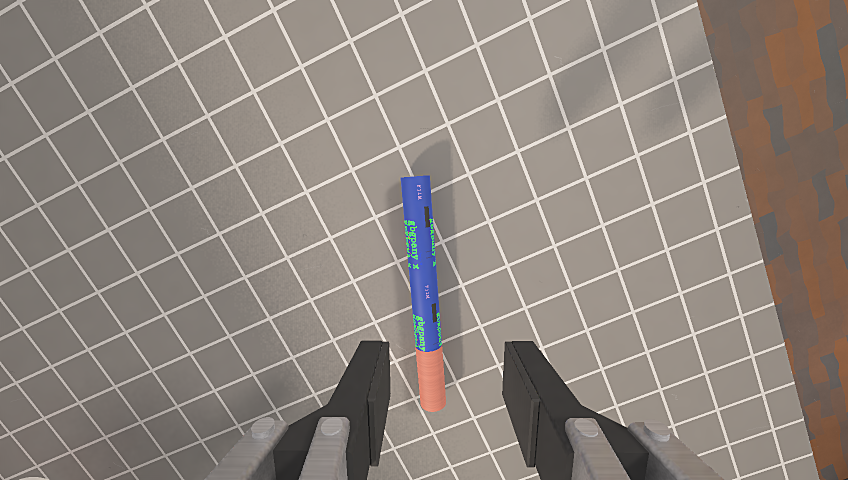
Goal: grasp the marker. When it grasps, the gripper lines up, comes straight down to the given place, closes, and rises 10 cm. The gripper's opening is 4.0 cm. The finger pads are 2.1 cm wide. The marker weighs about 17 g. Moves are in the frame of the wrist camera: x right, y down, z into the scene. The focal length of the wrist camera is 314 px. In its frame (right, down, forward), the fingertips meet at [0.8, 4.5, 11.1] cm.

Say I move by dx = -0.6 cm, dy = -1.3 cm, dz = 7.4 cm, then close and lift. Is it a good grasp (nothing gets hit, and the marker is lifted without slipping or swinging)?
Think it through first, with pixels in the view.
Open fingertips: [393, 295] and [461, 295]
Their height above the table: 0.6 cm
Way in: clear.
The fingers overlap it by 1.0 cm from their tips.
Width at the pads: 1.6 cm
Once gripped, the pads press on it head-on.
Weight: about 17 g
Center of mass: [424, 298], 0.2 cm horizontally from the middle of where it's gripped
The pads can hold that.
Answer: Yes.

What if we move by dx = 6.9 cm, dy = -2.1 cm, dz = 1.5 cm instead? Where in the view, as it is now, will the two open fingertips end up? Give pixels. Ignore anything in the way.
[565, 301] and [665, 301]

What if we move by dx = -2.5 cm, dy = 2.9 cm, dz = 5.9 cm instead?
[355, 376] and [429, 376]

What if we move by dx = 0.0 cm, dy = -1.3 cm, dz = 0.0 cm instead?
[390, 330] and [503, 330]

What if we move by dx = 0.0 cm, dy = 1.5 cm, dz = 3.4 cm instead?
[398, 370] and [484, 370]

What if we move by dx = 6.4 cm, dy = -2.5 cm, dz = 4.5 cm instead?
[527, 280] and [608, 280]

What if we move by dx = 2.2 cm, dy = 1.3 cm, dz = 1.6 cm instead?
[448, 384] and [547, 384]

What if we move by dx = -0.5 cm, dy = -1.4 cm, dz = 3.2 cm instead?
[387, 309] and [475, 309]
